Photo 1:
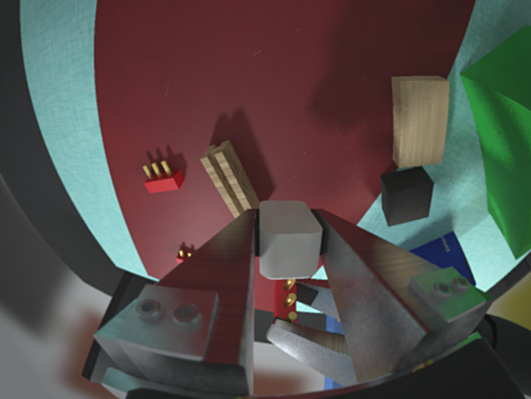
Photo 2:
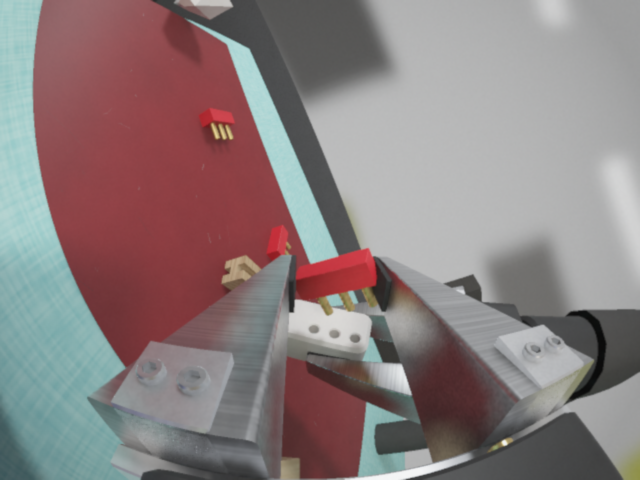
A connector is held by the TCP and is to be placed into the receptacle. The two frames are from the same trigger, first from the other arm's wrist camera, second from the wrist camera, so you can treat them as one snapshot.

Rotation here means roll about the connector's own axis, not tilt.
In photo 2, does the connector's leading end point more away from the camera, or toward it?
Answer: away

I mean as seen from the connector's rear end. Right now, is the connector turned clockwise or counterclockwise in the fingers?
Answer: clockwise

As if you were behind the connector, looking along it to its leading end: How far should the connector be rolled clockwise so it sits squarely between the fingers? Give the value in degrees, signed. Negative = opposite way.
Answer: -19

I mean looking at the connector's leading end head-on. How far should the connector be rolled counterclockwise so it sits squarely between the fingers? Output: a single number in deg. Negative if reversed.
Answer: -19

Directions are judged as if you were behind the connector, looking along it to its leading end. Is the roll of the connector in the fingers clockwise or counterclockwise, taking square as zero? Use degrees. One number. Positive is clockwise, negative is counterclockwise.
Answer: +19
